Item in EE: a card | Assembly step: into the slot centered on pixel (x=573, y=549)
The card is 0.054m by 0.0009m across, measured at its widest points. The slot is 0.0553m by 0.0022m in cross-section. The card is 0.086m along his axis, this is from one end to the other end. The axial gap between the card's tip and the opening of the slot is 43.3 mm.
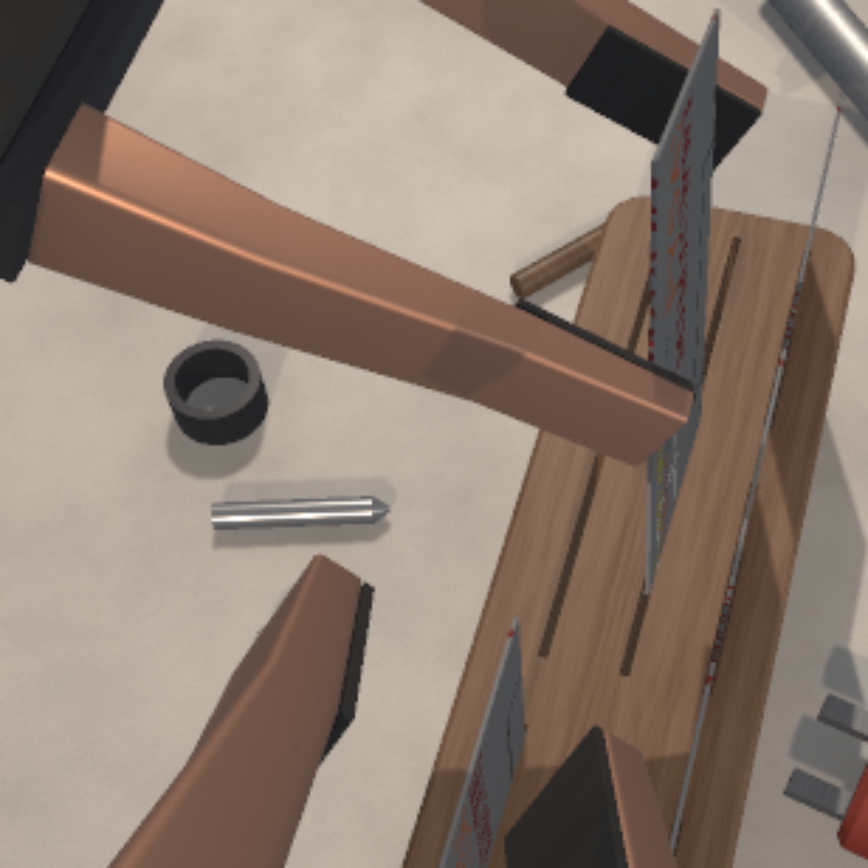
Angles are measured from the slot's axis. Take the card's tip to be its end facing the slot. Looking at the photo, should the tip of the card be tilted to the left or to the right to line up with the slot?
To the left.
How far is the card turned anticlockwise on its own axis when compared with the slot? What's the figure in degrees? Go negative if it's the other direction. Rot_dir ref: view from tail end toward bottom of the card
1
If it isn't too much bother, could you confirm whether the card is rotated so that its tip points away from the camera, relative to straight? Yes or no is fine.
No
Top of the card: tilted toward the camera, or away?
Away
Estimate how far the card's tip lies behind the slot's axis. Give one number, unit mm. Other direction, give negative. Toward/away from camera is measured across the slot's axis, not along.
-12
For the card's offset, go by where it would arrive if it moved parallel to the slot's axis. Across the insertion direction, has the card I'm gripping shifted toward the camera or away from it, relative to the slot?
It has shifted toward the camera.
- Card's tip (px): [674, 501]
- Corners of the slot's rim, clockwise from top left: [597, 449], [606, 451], [547, 657], [537, 655]
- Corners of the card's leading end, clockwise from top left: [695, 423], [699, 423], [650, 591], [646, 590]
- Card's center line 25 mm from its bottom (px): [678, 397]
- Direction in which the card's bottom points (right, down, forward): [0.03, 0.72, 0.69]
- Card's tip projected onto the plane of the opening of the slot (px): [660, 603]
